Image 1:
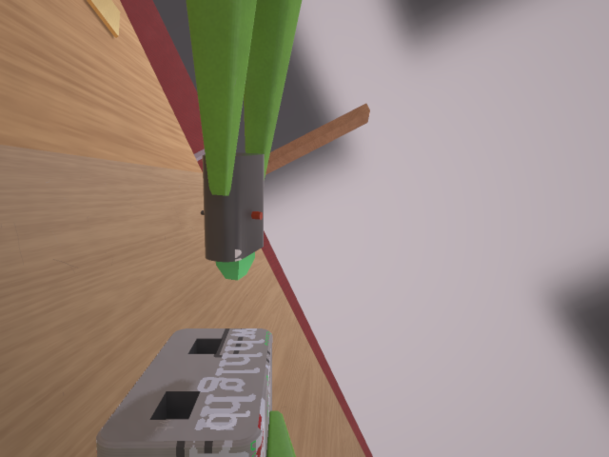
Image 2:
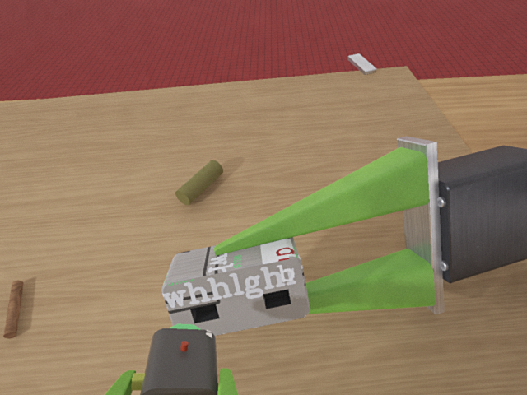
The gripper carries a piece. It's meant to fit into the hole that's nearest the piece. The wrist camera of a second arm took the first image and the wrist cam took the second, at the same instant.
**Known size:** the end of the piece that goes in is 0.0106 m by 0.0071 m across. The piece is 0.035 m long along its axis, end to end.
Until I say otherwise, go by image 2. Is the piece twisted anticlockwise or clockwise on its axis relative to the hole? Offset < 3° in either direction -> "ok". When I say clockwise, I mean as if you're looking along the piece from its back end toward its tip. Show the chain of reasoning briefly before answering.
Across its tip, its midline runs from x=177, y=328 to x=192, y=328
Matched to the hole, that would run from x=177, y=330 to x=192, y=326
So it's rolled about 20° clockwise
Answer: clockwise
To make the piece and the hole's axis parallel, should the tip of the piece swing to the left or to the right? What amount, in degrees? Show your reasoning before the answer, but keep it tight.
Tip at x=184, y=328
30 mm back along its center line: x=180, y=390
If it were straight, that would be at x=170, y=393
The difference has a component of 9.2 px to the right
At about 3.42 px/mm, that's 9.2 / 3.42 = 2.7 mm
Its back end leans asin(2.7 / 30) = 5° that way, so its tip points to the left
Answer: 5° right
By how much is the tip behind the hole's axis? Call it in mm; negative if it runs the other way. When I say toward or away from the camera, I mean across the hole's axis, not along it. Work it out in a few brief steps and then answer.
Image 2: tip at x=184, y=328, hole at x=204, y=313
Image 1: tip at x=236, y=276, hole at x=206, y=345
Let g be the gap along the axis, d the offset away from image 2's camera, and s the offset to the right in image 2
s ≈ -6.7 mm
In image 2 it looks 6.1 mm out along the axis: 0.58 g + 0.81 d + 0.03 s = 6.1
In image 1 it looks 18.8 mm out along the axis: 0.93 g + 0.21 d - 0.31 s = 18.8
Solving: g = 19.4 mm, d = -6.1 mm
Answer: -6.1
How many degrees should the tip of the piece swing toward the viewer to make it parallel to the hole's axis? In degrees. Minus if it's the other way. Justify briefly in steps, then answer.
If it were straight, the piece would be seen about 38° from end-on
It's seen about 35° from end-on
Its back end leans 38 - 35 = 3° toward the viewer, so its tip points away from the viewer
Answer: +3
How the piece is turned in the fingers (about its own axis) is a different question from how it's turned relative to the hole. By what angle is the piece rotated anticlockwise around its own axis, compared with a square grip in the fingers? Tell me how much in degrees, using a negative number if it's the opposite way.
-8
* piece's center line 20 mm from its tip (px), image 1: x=235, y=208
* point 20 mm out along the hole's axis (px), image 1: x=204, y=277
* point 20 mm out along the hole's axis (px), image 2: x=200, y=345
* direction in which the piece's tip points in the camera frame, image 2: [-0.16, -0.27, 0.95]
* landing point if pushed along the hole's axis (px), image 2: x=191, y=299
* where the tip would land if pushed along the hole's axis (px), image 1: x=236, y=340
